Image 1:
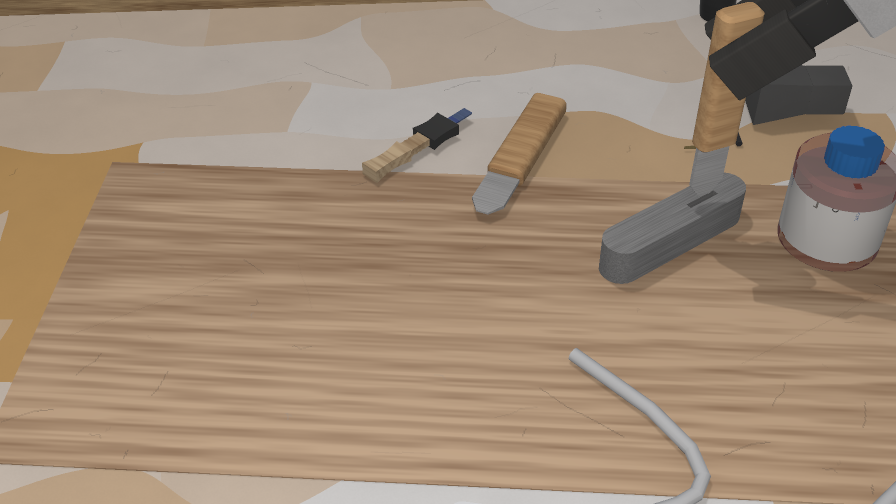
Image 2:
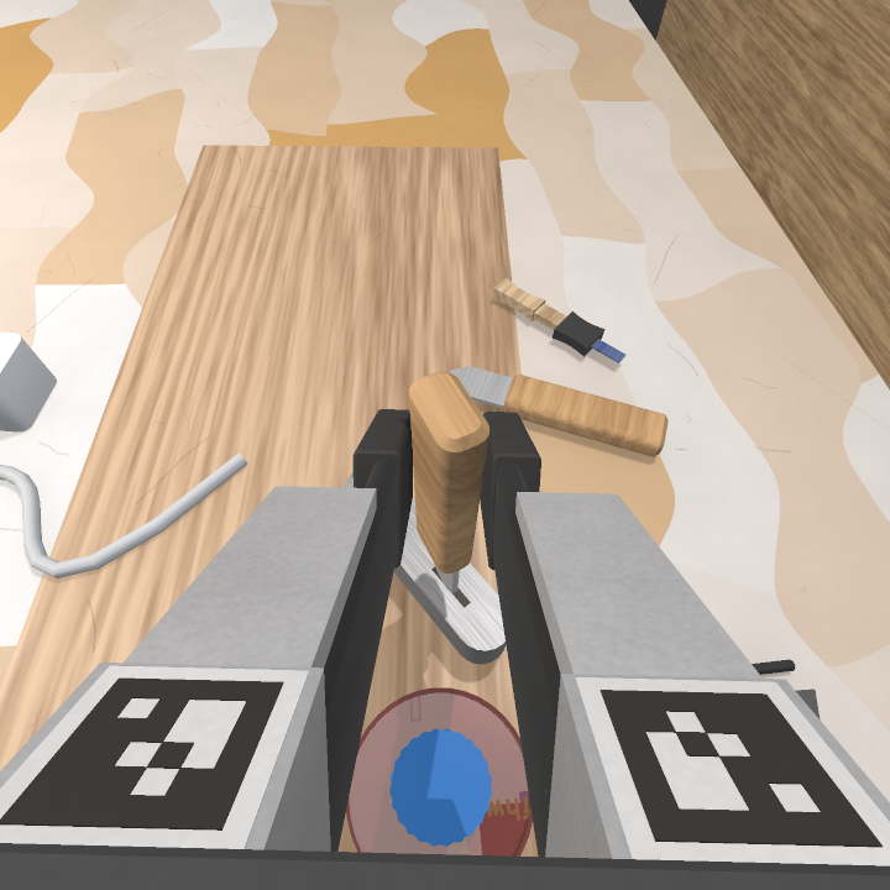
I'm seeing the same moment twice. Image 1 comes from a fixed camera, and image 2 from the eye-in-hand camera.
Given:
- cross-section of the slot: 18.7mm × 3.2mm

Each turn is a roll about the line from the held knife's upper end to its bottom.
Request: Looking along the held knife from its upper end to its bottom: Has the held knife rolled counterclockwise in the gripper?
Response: Yes

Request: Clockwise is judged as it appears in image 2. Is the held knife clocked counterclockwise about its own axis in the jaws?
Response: Yes

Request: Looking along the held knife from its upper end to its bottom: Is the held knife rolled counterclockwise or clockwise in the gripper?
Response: Counterclockwise

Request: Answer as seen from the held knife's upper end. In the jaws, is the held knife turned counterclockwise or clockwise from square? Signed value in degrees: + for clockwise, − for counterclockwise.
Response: -28
